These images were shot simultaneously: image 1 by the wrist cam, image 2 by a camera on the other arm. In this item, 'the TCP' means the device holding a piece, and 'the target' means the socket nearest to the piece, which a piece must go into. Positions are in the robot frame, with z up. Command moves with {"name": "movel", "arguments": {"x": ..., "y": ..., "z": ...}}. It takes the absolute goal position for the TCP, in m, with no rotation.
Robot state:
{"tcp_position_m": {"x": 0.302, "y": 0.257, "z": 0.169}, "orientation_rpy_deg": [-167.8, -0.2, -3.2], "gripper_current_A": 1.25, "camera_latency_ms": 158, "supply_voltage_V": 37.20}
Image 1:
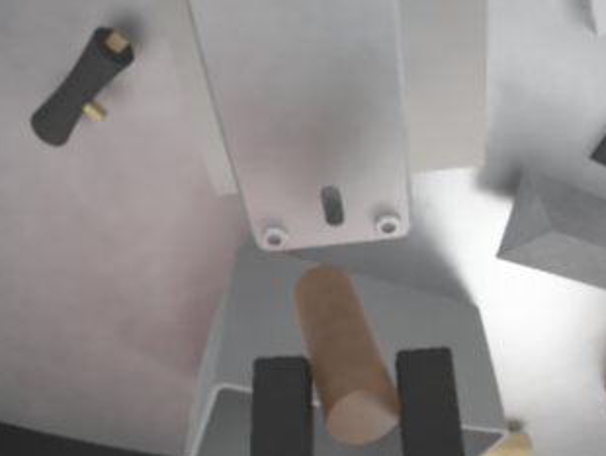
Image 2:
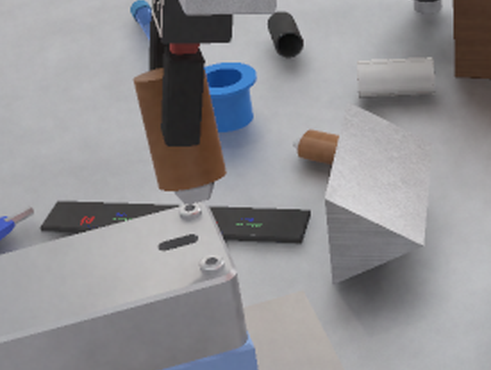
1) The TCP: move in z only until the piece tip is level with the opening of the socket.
{"name": "movel", "arguments": {"x": 0.302, "y": 0.257, "z": 0.156}}
